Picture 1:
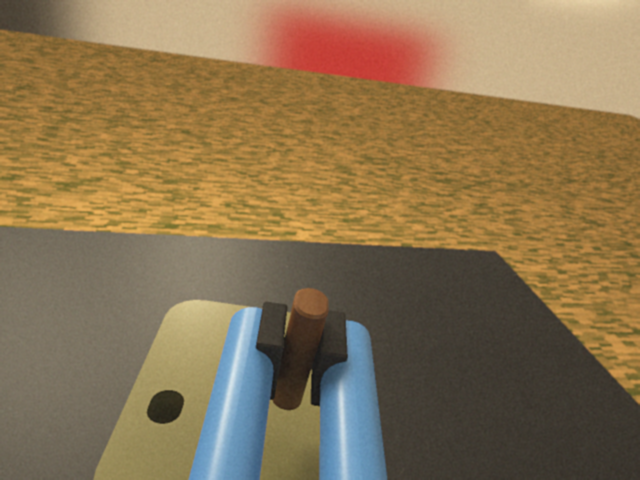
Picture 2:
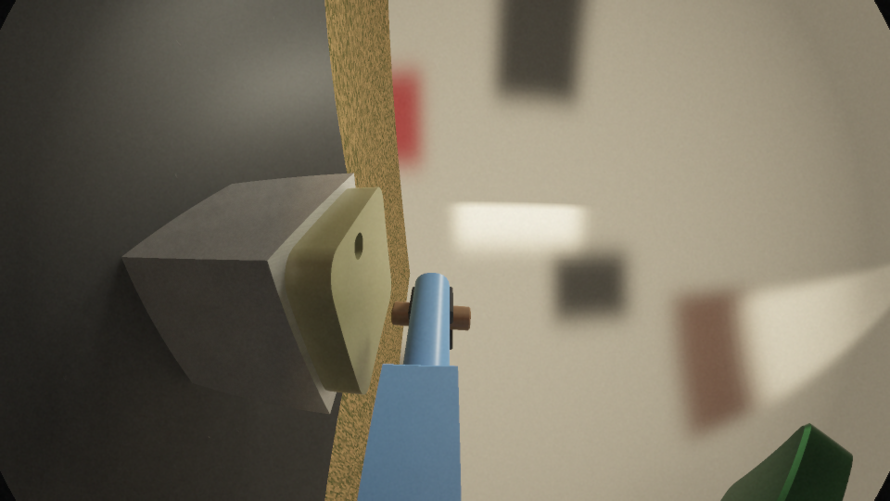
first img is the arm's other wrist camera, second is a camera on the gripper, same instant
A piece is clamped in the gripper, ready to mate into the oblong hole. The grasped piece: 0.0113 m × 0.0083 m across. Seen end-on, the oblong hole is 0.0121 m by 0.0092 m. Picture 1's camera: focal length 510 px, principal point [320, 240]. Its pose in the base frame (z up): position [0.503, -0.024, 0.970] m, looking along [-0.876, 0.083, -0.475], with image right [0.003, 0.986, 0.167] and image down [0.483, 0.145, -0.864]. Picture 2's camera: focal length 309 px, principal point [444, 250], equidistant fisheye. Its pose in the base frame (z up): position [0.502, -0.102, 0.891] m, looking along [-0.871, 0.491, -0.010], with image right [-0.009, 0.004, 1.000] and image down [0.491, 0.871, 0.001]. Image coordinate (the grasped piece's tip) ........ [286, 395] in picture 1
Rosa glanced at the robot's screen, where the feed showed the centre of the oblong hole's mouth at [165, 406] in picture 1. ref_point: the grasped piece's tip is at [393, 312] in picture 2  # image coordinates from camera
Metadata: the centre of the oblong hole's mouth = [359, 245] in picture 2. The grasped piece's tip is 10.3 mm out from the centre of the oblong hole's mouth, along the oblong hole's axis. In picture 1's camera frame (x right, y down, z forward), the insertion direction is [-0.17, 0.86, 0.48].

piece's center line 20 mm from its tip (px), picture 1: [301, 340]
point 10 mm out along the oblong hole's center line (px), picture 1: [166, 379]
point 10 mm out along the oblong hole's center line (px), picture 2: [384, 245]
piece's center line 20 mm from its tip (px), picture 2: [439, 316]
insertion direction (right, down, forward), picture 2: [-1.00, 0.00, 0.01]
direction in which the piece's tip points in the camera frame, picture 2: [-1.00, -0.07, 0.02]
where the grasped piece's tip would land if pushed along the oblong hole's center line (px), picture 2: [369, 312]
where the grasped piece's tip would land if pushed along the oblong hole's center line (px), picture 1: [281, 421]
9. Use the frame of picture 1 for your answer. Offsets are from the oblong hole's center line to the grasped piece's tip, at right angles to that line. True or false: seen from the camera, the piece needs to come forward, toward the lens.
False
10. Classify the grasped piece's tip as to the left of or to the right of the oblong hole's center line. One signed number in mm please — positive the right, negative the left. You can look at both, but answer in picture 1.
+32.1
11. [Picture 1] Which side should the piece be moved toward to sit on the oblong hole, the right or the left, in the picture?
left
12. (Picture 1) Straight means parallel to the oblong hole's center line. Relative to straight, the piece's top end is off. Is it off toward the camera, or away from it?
toward
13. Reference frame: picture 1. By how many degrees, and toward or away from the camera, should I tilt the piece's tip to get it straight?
2.7 degrees, toward the camera.
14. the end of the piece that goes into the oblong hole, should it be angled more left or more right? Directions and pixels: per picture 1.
right
